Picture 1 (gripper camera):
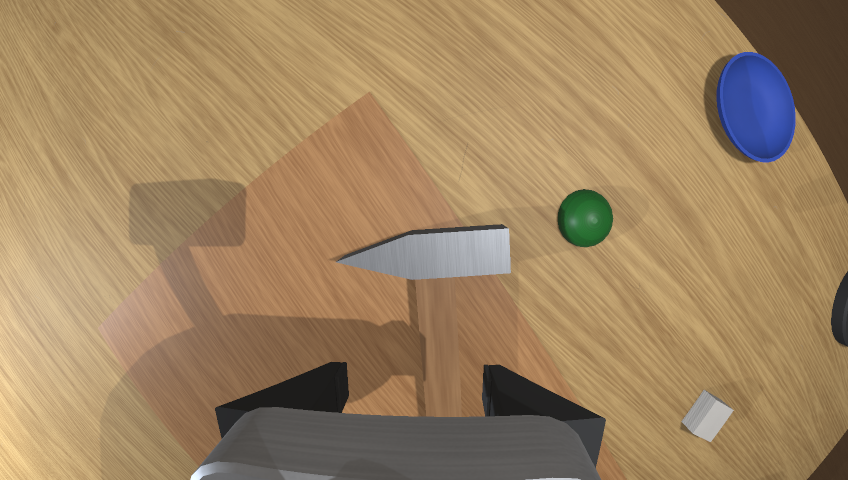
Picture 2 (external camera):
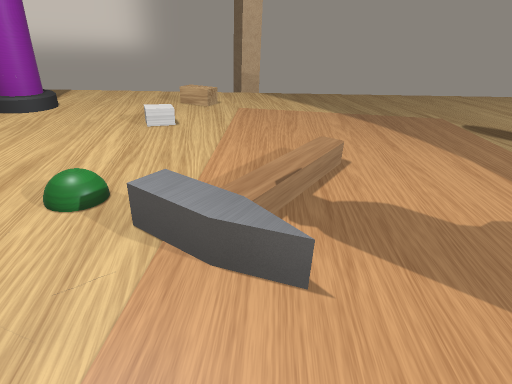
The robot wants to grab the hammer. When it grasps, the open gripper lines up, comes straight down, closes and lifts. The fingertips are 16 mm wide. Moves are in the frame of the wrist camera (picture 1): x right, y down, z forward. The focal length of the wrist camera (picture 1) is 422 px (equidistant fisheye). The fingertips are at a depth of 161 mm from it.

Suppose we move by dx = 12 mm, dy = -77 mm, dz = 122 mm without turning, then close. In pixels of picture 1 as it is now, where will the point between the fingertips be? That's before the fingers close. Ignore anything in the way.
(436, 209)

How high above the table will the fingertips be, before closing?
6 mm

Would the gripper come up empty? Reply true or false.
true

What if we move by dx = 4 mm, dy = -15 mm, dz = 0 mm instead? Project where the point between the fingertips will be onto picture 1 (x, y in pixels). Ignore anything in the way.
(425, 346)

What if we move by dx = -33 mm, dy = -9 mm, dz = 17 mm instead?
(340, 348)

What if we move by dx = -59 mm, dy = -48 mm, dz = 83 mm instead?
(318, 253)

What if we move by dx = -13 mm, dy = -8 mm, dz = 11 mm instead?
(384, 355)
